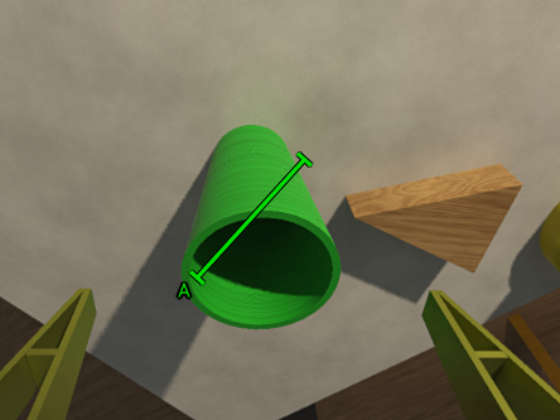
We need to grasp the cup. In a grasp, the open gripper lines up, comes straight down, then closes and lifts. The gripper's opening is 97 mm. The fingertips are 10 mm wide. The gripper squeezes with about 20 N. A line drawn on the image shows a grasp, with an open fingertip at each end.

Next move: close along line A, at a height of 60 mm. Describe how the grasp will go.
It's held firmly, and lifts cleanly.
